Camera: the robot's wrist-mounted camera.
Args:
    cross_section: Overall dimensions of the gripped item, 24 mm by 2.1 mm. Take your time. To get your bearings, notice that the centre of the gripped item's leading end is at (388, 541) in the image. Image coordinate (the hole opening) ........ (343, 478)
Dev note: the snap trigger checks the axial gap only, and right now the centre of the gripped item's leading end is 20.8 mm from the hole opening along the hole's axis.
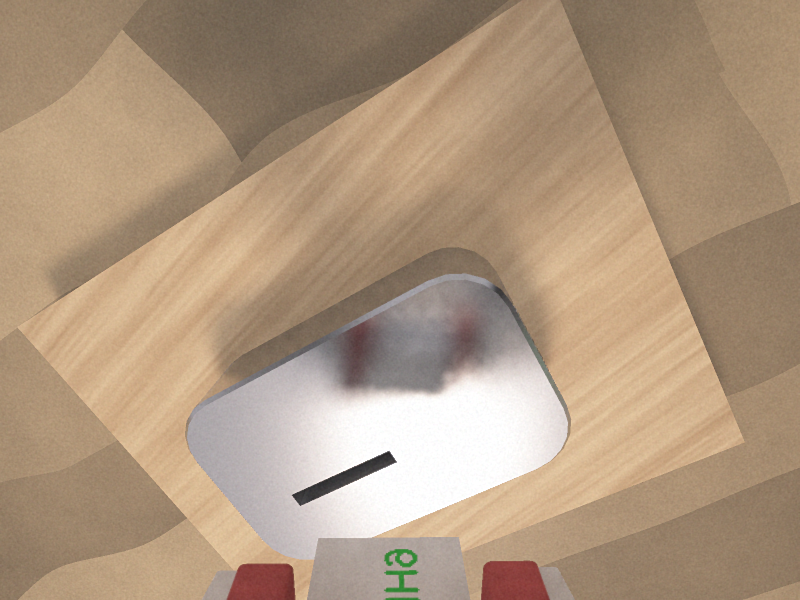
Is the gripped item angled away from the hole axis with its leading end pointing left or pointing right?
Left
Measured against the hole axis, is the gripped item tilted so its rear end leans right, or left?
Right
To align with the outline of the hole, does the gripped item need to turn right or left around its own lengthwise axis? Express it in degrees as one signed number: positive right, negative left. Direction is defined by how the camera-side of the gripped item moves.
-31
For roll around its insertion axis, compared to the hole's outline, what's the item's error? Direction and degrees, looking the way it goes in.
Clockwise 31°
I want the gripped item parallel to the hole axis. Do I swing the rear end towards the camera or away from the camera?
Away
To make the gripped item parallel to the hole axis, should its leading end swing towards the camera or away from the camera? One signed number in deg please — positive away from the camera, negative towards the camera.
-4
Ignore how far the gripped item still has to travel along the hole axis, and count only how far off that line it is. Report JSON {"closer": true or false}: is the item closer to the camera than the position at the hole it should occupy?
{"closer": true}
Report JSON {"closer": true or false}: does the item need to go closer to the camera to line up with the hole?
{"closer": false}
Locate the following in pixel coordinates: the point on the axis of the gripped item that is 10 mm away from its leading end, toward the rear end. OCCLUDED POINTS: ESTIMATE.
(388, 592)
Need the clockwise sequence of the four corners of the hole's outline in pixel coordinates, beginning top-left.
(291, 494), (389, 450), (397, 462), (300, 506)
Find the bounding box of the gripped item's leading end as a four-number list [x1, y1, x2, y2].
[318, 535, 458, 547]
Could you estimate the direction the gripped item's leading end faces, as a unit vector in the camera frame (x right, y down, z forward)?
[-0.02, -0.29, 0.96]
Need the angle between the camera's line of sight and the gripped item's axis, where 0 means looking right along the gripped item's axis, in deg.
44
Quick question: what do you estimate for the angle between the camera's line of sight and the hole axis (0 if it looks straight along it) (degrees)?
41
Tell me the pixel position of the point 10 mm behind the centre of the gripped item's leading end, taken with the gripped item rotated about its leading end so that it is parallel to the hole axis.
(383, 595)
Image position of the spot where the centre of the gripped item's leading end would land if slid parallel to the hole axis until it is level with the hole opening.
(396, 462)
